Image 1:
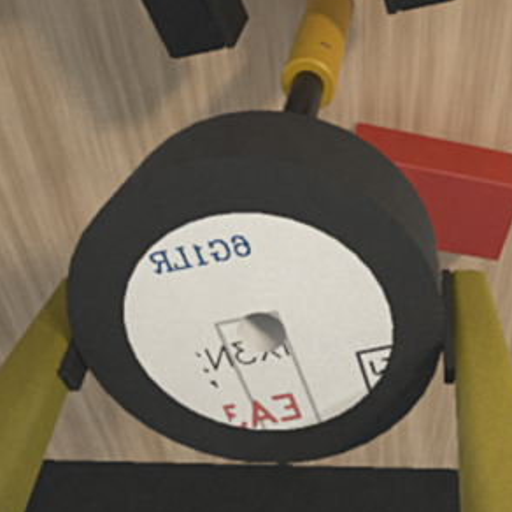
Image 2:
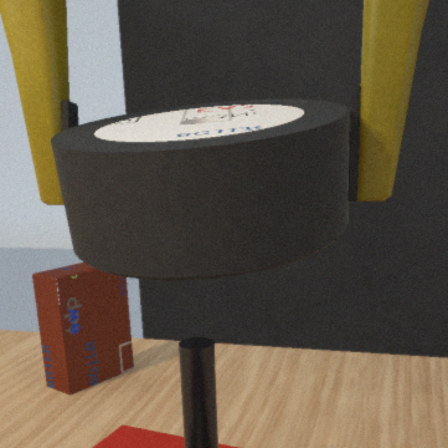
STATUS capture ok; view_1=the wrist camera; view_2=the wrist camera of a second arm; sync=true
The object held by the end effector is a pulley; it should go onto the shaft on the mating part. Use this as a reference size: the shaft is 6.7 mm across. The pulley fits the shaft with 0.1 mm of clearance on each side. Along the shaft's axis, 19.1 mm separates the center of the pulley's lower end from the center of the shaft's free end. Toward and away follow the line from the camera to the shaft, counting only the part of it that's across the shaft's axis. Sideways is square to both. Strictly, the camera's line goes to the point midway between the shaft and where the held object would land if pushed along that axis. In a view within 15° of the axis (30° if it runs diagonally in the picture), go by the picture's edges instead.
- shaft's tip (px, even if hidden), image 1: (291, 143)
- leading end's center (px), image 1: (282, 263)
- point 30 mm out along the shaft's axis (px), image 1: (263, 245)
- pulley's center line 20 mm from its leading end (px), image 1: (261, 331)
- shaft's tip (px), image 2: (196, 342)
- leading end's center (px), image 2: (209, 229)
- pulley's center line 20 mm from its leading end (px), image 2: (199, 122)
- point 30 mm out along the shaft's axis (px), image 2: (188, 176)
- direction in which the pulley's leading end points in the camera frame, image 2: [0.09, 0.89, 0.45]
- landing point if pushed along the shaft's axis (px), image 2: (213, 323)
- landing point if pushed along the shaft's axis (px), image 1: (297, 200)
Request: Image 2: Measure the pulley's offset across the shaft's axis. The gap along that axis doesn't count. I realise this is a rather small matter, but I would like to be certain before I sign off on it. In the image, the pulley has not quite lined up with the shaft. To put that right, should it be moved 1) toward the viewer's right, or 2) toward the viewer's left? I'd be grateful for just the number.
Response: 2
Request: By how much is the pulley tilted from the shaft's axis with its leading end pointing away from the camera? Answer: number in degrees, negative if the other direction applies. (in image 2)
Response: 9
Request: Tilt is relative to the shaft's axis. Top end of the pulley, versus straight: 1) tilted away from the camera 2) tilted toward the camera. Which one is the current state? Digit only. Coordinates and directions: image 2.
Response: 2
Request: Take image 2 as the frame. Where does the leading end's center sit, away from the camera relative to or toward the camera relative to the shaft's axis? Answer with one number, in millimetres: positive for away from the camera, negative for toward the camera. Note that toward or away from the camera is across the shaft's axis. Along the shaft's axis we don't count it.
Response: 12
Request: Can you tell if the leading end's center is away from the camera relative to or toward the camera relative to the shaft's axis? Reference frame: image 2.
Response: away
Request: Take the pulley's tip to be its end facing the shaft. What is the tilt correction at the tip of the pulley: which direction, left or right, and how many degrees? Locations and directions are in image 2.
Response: Left, 4°
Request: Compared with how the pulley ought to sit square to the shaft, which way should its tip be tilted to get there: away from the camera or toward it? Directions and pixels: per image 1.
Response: Toward it
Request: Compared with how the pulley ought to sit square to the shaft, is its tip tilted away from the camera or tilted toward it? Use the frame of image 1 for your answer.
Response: Away from the camera
